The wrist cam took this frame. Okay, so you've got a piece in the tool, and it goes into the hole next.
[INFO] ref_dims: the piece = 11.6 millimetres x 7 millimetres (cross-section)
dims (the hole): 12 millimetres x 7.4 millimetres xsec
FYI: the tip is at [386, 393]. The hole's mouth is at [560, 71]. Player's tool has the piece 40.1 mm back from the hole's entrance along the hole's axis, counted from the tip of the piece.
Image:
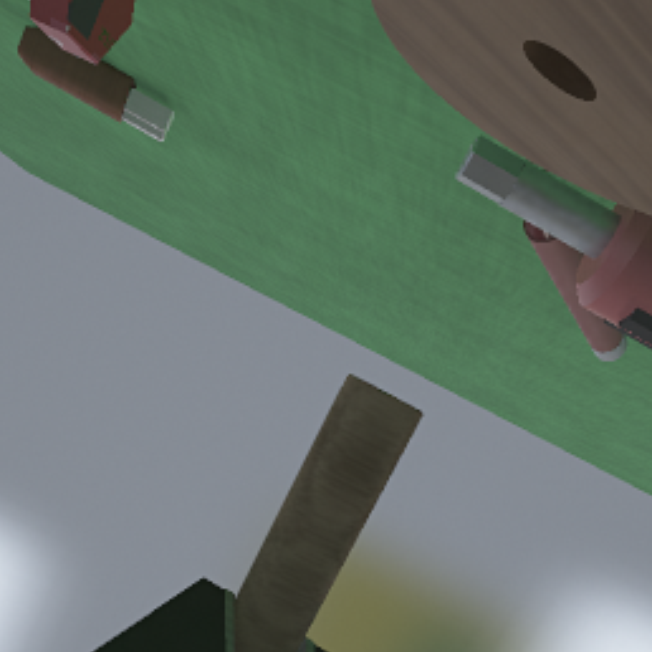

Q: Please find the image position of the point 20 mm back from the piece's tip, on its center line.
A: [315, 530]

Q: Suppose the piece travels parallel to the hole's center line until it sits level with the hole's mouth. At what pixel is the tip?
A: [551, 77]

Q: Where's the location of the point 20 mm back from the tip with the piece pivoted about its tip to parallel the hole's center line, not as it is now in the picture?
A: [315, 530]

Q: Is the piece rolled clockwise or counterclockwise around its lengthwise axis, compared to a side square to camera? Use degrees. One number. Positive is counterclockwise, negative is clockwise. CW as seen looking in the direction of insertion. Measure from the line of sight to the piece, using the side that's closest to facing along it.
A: -20

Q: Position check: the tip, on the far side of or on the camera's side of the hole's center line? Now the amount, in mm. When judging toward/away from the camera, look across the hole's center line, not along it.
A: 3 mm to the far side

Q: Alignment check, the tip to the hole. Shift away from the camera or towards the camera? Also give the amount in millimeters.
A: 3 mm towards

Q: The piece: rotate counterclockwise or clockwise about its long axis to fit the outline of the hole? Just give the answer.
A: Clockwise

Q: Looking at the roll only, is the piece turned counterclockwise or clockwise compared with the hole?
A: Counterclockwise
